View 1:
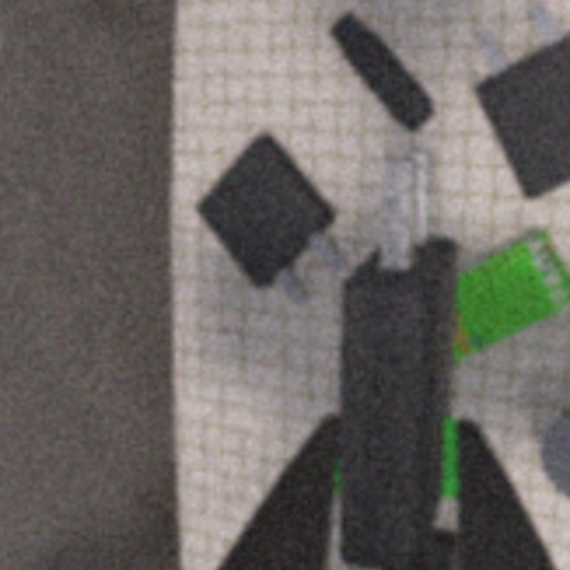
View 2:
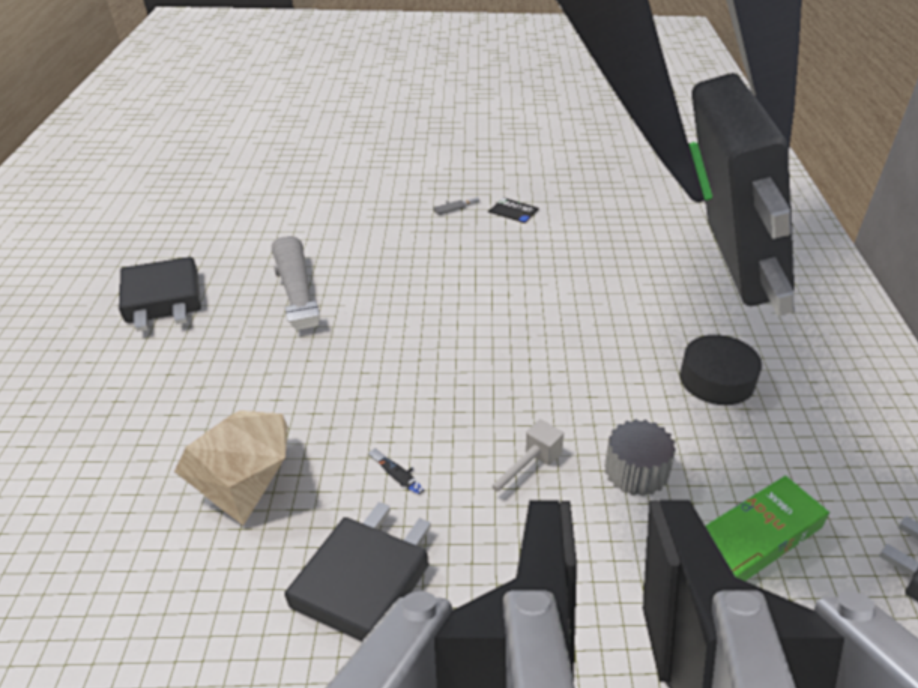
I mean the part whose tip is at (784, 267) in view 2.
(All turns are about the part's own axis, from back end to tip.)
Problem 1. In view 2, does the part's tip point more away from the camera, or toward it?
toward
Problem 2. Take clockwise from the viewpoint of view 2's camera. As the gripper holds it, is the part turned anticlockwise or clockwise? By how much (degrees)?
5.7° clockwise
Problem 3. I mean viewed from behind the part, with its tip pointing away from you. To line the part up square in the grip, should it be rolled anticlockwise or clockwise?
clockwise
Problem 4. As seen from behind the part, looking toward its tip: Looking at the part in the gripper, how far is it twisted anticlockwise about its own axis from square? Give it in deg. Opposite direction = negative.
5.7
